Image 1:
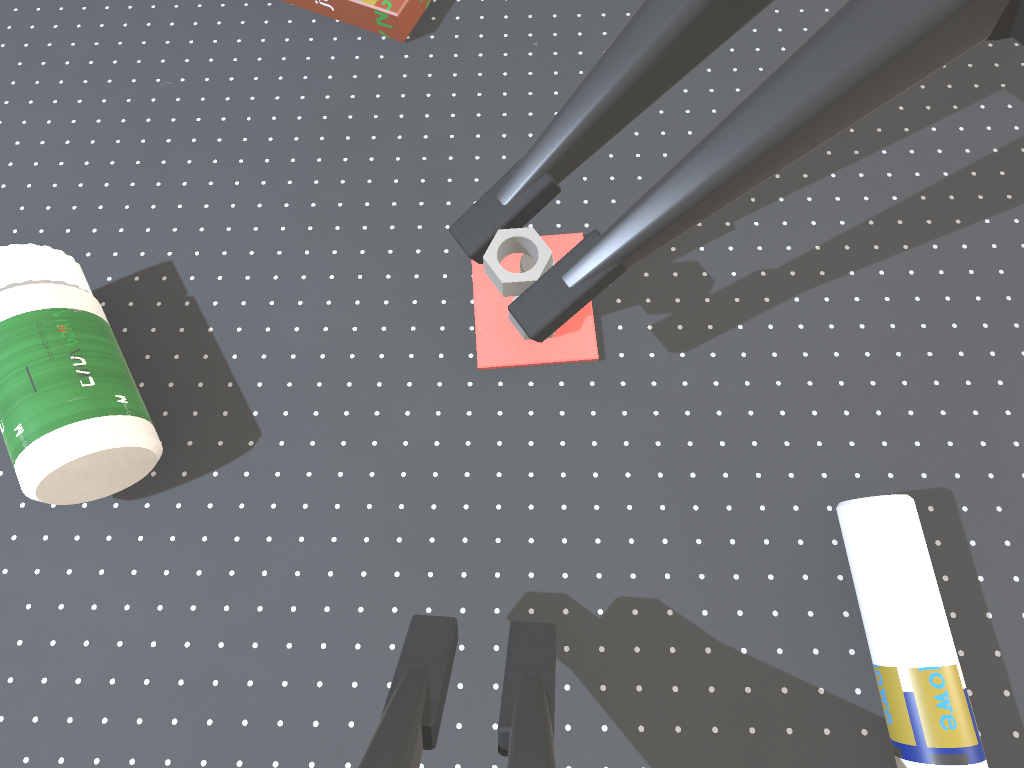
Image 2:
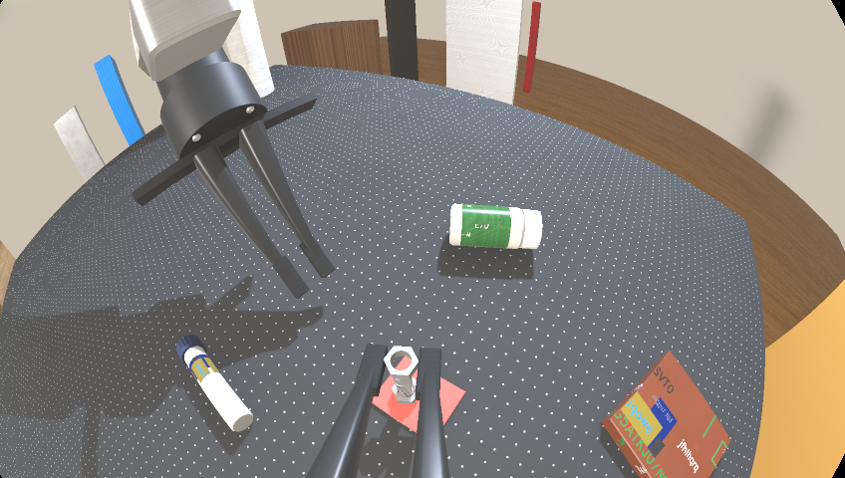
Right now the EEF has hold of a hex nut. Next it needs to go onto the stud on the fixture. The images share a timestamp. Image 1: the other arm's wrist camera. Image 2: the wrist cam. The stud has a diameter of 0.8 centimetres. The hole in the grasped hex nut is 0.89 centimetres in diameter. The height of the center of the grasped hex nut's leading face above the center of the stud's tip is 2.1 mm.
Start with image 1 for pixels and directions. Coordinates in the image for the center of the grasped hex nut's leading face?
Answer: (518, 270)
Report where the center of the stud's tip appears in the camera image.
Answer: (537, 262)
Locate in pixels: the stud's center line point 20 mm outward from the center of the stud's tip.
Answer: (537, 209)
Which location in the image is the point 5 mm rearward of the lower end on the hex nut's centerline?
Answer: (517, 258)
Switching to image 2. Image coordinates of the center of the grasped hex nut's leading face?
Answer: (402, 365)
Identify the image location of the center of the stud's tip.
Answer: (402, 378)
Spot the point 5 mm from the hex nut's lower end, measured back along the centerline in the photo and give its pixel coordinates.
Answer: (401, 361)
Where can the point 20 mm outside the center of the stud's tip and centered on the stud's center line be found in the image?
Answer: (397, 364)
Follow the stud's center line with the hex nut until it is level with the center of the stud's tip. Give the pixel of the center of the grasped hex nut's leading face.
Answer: (402, 366)
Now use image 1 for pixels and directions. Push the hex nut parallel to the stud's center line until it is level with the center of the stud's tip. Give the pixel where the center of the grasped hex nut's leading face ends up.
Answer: (518, 275)
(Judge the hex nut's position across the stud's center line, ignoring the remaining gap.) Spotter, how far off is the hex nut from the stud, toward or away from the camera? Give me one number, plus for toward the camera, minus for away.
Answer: +3 mm
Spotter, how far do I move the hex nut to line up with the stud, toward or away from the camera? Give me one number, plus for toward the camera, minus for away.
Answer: -3 mm
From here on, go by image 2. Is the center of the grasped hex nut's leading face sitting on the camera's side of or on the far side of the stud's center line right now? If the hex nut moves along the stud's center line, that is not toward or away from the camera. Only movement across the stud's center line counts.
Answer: far side
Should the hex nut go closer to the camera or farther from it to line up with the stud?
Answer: Closer
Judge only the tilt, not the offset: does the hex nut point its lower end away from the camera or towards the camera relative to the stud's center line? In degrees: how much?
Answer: 0°
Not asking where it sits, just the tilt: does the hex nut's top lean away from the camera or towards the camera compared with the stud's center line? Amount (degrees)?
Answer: 0°
